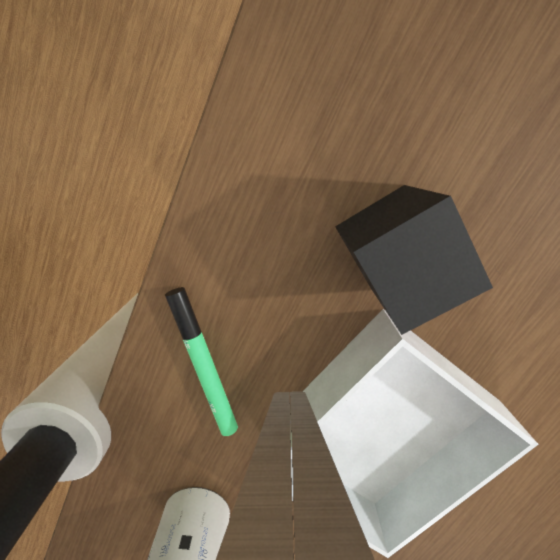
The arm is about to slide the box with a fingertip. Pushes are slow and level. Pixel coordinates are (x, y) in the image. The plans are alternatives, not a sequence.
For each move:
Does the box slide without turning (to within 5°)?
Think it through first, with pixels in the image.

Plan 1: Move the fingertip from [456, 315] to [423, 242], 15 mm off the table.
Center of mass: [403, 252]
Looking along the push, its line passes 20 mm right of the center of mass.
Pushing on the right turns it counterclockwise.
Answer: No.

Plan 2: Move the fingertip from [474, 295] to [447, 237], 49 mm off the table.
Center of mass: [403, 252]
Looking along the push, its line passes 26 mm right of the center of mass.
Pushing on the right turns it counterclockwise.
Answer: No.

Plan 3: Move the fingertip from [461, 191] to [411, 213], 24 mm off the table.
Center of mass: [403, 252]
Looking along the push, its line passes 19 mm right of the center of mass.
Pushing on the right turns it counterclockwise.
Answer: No.
